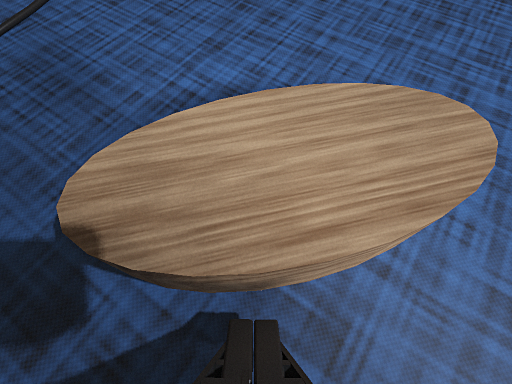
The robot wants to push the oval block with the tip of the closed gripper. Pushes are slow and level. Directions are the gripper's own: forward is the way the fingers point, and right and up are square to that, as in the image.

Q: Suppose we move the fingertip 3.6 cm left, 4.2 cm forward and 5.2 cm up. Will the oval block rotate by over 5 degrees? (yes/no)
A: yes
